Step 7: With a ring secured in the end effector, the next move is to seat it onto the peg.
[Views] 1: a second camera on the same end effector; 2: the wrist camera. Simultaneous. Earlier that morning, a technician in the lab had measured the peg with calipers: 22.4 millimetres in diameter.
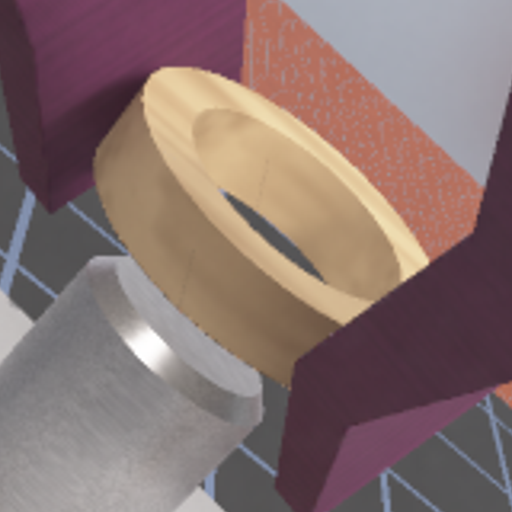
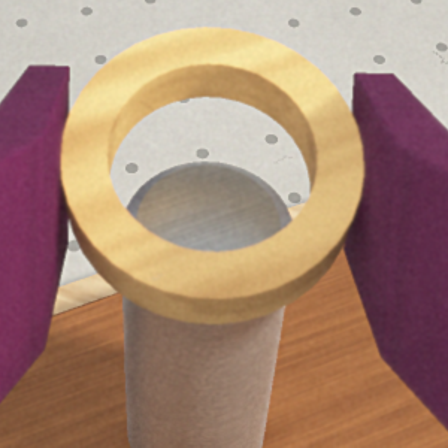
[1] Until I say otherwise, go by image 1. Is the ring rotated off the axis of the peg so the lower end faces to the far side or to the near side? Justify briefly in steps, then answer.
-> Lower end at [247, 266]
10 mm back along its center line: [312, 188]
If it were straight, that would be at [319, 188]
The difference has a component of 3.2 px to the near side
At about 2.35 px/mm, that's 3.2 / 2.35 = 1.4 mm
Its top leans asin(1.4 / 10) = 8° that way, so its lower end points to the far side
Final answer: Far side
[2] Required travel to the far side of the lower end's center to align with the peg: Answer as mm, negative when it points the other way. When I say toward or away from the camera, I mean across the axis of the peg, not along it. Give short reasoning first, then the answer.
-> Image 1: lower end at [247, 266], peg at [190, 326]
Image 2: lower end at [209, 184], peg at [208, 224]
Let g be the gap along the axis, d the offset away from image 1's camera, and s the offset to the right in image 1
s ≈ 0.2 mm
In image 1 it looks 7.7 mm out along the axis: 0.95 g + 0.3 d = 7.7
In image 2 it looks 4.9 mm out along the axis: 0.54 g + 0.77 d + 0.34 s = 4.9
Solving: g = 7.9 mm, d = 0.8 mm
Final answer: -0.8
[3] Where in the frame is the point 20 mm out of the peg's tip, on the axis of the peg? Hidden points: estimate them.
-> [332, 171]
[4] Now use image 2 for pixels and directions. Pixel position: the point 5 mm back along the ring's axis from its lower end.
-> [211, 165]
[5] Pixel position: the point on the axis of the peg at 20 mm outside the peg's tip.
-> [214, 128]
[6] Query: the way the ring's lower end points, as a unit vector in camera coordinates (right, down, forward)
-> [-0.02, 0.57, 0.82]
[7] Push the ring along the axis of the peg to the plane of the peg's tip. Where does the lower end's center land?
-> [207, 219]
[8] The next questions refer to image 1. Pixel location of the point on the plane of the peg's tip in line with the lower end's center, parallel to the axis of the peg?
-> [193, 325]
